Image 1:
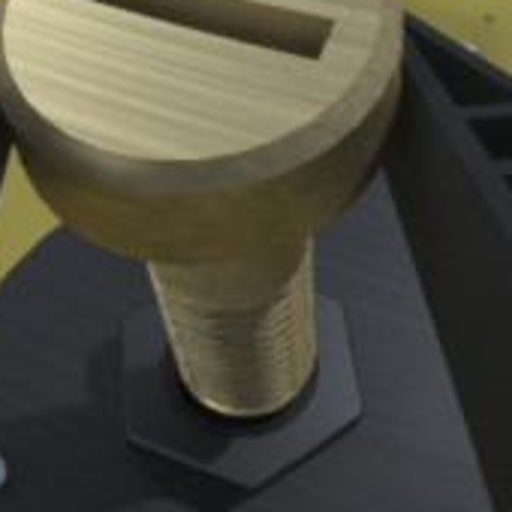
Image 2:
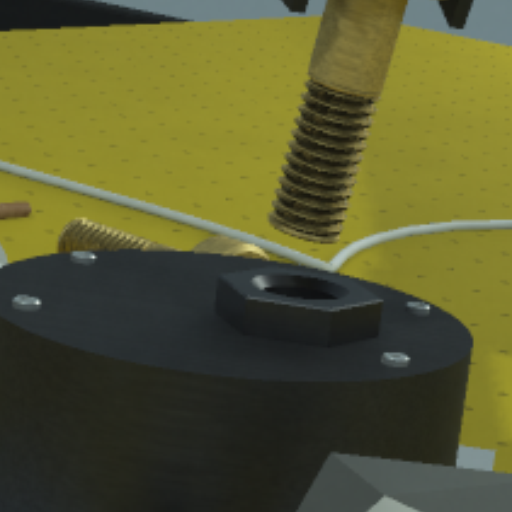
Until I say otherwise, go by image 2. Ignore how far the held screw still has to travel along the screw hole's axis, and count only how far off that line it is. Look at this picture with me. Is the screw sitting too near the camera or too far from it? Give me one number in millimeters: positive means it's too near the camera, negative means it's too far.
-2 mm
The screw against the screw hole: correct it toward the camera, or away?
toward the camera
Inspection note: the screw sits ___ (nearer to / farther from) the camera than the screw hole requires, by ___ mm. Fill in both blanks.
Farther from, 2 mm
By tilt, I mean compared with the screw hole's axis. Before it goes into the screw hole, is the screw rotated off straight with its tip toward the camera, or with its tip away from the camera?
It's rotated with its tip away from the camera.
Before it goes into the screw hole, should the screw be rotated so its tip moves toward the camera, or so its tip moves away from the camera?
It should be rotated so its tip moves toward the camera.
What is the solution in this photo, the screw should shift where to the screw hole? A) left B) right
B
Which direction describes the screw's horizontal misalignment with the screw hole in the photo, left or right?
Left
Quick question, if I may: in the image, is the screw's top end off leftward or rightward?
It is off 8.8° rightward.
